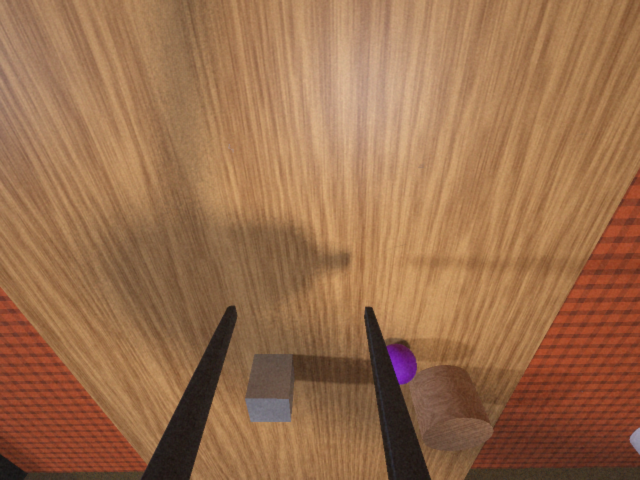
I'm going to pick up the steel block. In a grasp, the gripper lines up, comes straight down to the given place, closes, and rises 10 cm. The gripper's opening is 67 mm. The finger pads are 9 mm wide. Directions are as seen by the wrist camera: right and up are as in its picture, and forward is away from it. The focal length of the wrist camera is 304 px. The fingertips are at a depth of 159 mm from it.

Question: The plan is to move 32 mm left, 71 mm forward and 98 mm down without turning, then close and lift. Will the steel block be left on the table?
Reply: Yes

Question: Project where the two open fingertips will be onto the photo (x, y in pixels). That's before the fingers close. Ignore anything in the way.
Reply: (220, 418) and (308, 419)

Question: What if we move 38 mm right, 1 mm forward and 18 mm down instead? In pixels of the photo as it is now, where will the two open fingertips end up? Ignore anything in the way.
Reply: (309, 344) and (436, 344)

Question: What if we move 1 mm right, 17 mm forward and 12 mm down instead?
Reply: (246, 325) and (362, 326)

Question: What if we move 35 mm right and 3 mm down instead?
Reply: (302, 317) and (430, 318)

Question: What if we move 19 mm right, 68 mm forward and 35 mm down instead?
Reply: (287, 336) and (376, 337)

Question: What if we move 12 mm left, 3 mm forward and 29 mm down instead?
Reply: (215, 363) and (341, 363)

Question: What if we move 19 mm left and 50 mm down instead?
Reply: (200, 405) and (328, 406)

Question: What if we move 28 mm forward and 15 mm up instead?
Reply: (248, 275) and (357, 276)
